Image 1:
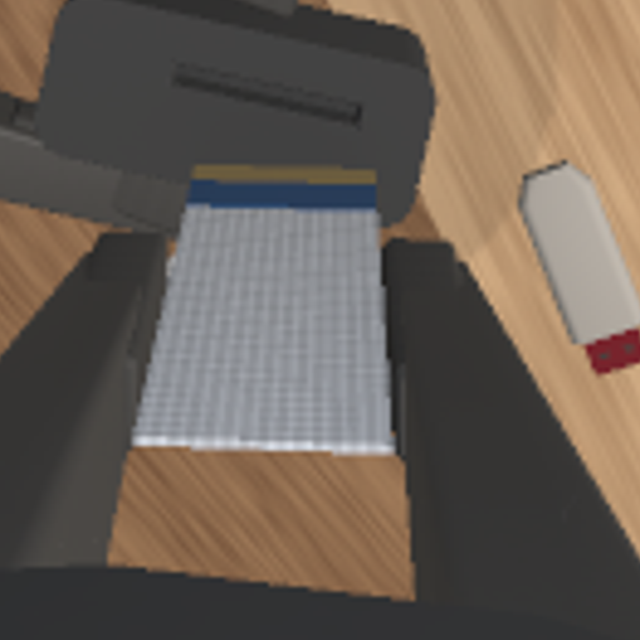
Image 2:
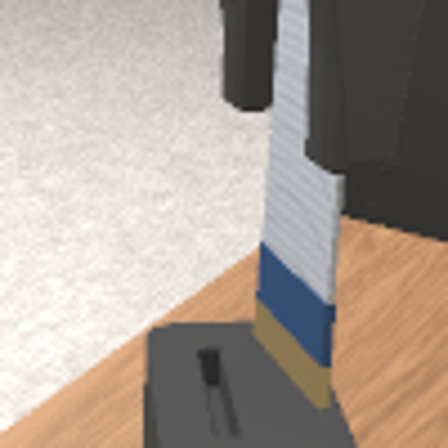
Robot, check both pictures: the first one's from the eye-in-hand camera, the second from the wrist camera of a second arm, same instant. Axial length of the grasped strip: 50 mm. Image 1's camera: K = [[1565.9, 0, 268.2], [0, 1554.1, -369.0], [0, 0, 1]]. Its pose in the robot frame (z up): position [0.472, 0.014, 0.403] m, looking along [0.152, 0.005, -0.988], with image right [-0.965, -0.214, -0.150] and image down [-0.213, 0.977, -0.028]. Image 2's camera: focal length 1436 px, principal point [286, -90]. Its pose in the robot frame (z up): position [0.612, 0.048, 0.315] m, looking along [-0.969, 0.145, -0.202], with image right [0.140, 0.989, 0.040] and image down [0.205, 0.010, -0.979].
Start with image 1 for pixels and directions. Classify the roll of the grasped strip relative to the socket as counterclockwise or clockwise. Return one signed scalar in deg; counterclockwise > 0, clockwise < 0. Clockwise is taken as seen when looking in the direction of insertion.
12
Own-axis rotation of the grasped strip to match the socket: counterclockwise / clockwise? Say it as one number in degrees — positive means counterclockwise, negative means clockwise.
-12
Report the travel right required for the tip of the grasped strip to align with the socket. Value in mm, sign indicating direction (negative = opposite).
-2.7
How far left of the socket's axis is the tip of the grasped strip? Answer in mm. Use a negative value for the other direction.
-2.7
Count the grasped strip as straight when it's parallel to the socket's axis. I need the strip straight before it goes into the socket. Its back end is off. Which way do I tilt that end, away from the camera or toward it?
Toward the camera.
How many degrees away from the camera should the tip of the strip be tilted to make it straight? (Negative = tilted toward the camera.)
3°
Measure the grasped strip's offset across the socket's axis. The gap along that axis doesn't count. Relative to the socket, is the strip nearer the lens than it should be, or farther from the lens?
Farther
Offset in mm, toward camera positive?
-7.7 mm
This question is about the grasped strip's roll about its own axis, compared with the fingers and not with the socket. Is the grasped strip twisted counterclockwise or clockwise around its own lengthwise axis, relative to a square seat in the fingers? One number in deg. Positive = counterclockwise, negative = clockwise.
0
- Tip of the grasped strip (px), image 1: [284, 172]
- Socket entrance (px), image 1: [265, 95]
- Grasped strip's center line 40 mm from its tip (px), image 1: [268, 373]
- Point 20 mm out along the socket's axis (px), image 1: [257, 161]
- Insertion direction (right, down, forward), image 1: [0.03, 0.00, 1.00]
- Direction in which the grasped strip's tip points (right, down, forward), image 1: [0.04, -0.05, 1.00]
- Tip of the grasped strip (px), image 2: [288, 369]
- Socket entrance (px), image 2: [218, 389]
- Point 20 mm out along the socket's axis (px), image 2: [224, 184]
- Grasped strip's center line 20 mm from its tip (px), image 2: [303, 170]
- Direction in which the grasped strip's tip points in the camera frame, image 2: [-0.07, 0.99, 0.07]
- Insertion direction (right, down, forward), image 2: [-0.03, 1.00, 0.08]
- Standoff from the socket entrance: 0.2 mm
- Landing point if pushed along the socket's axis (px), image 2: [288, 371]
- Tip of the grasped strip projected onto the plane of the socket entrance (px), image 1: [284, 171]
